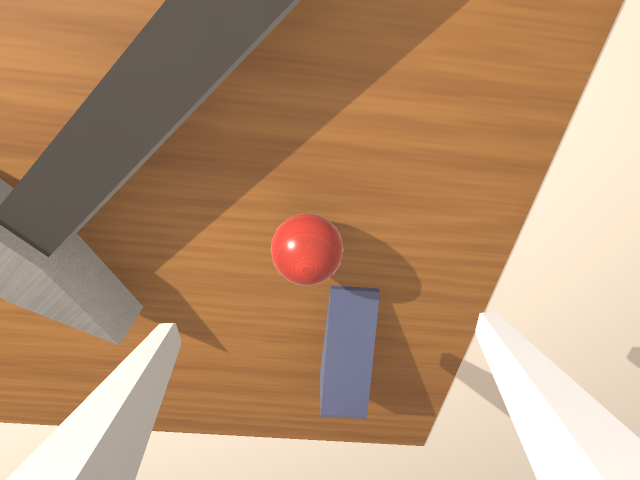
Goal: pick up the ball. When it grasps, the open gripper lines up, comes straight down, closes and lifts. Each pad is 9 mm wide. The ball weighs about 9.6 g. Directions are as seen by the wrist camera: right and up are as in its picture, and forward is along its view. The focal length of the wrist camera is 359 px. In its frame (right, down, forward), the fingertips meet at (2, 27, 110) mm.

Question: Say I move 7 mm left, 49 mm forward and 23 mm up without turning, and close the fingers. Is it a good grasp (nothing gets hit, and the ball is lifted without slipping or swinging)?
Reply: Yes.

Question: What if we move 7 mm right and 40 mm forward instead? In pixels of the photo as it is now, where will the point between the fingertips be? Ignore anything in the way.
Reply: (342, 303)

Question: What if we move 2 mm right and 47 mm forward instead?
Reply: (328, 301)

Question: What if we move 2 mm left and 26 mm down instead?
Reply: (319, 409)

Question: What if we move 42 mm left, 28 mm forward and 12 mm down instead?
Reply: (217, 339)

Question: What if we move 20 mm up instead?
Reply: (327, 262)
